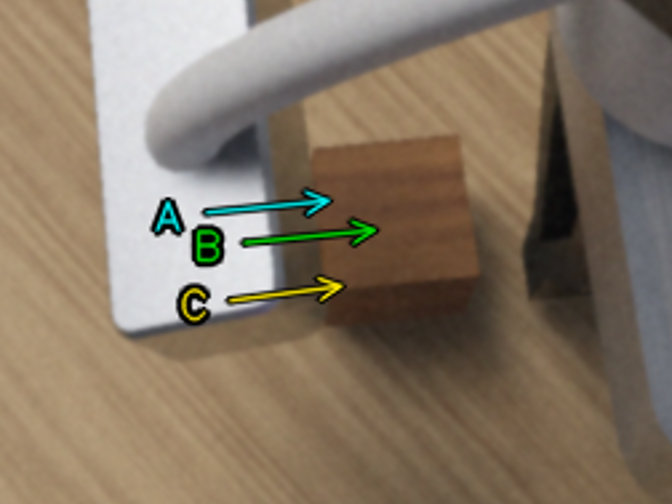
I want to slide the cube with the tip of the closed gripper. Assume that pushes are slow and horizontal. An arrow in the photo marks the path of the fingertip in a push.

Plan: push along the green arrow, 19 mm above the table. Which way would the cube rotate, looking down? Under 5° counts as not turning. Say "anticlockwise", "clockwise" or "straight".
straight
